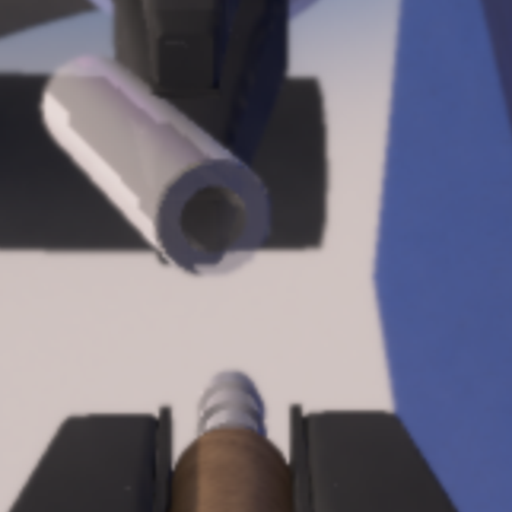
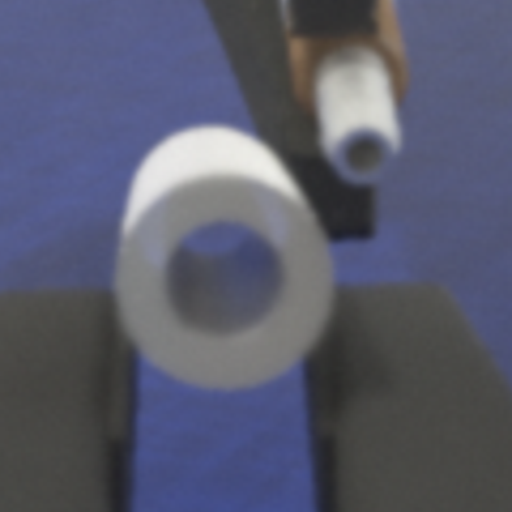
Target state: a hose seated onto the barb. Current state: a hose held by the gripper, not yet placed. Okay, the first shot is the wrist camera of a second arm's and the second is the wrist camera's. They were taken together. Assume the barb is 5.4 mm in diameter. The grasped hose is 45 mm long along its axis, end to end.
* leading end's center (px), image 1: [213, 219]
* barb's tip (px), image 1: [230, 394]
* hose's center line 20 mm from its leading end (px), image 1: [153, 162]
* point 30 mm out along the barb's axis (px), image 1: [229, 275]
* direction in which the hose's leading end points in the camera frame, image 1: [0.31, 0.37, -0.88]
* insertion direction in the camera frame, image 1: [0.03, 0.41, -0.91]
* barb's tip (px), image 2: [364, 155]
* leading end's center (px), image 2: [211, 208]
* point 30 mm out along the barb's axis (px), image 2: [393, 327]
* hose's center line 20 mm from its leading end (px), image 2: [216, 235]
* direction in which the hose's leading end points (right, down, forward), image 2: [-0.04, -0.13, 0.99]
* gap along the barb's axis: 13 mm
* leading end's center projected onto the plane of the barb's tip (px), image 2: [210, 140]
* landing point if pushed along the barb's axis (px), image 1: [213, 268]
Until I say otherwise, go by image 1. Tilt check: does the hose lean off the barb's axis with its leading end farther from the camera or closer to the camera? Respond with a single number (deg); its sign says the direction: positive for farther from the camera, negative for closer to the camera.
-1
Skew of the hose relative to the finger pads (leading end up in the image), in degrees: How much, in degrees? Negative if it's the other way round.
1
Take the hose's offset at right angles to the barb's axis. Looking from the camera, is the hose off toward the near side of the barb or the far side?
Near side
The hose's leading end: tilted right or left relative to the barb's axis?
right
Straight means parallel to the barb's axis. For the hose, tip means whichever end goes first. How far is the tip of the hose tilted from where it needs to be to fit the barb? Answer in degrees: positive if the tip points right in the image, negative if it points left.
+16°
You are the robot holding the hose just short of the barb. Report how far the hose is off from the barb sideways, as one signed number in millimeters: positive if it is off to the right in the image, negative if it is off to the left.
-1 mm
